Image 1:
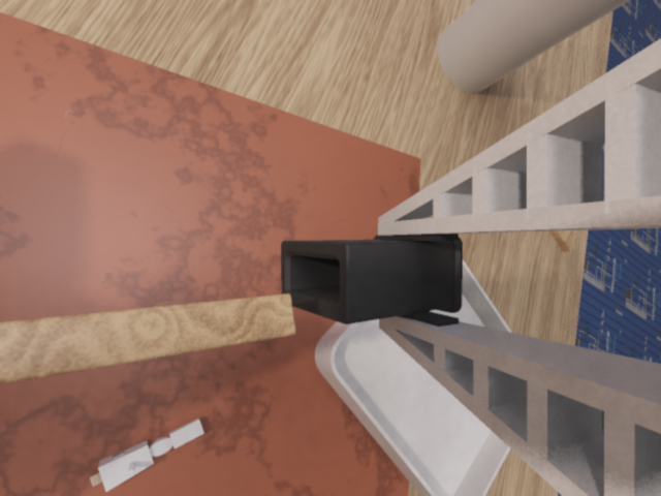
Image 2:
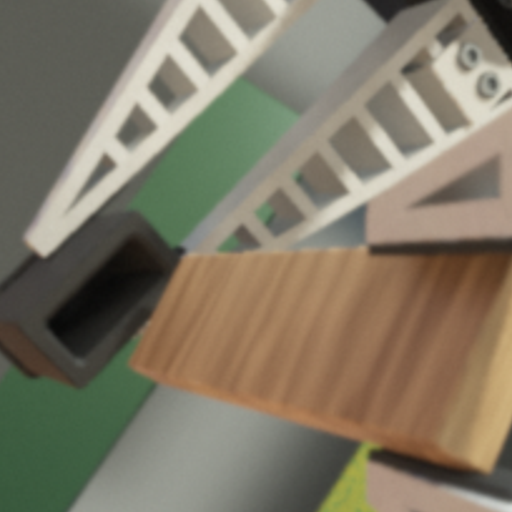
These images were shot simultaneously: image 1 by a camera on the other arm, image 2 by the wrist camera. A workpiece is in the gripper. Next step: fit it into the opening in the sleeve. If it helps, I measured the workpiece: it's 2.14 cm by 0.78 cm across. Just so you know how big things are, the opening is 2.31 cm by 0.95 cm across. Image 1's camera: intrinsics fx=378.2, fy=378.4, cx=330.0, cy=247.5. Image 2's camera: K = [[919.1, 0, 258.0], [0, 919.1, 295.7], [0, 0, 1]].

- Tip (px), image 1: [271, 319]
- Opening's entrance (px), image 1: [309, 277]
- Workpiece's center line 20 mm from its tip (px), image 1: [170, 333]
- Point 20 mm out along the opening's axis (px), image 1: [224, 283]
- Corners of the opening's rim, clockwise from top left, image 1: [286, 254], [337, 259], [337, 305], [286, 291]
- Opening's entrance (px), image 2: [109, 298]
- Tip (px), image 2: [174, 319]
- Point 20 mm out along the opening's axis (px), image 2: [149, 301]
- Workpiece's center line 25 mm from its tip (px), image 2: [239, 327]
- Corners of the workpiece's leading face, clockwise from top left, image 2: [183, 254], [219, 276], [164, 385], [126, 365]
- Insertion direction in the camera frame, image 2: [-0.47, -0.02, 0.88]
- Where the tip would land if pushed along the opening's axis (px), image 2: [150, 317]
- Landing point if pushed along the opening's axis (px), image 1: [316, 313]
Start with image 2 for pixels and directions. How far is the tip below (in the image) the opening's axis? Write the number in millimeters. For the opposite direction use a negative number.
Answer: 2.7
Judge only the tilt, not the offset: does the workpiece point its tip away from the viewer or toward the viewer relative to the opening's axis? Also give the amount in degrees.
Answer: 0°
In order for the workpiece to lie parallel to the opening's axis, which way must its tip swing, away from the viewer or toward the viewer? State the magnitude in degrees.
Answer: 0°
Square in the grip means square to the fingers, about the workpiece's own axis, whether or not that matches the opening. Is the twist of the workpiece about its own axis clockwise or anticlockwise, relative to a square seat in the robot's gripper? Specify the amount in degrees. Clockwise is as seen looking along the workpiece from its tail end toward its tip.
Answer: 29° clockwise
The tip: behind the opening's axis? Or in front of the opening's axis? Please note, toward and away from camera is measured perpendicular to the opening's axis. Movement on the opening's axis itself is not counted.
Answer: Behind
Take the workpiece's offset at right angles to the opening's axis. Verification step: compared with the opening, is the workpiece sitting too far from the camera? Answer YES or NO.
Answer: YES
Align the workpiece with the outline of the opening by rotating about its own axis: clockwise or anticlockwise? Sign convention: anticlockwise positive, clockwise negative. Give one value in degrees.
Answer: -17
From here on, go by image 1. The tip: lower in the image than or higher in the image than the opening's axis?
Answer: Lower
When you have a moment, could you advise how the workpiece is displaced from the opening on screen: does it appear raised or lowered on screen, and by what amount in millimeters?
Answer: Lowered, 8.5 mm
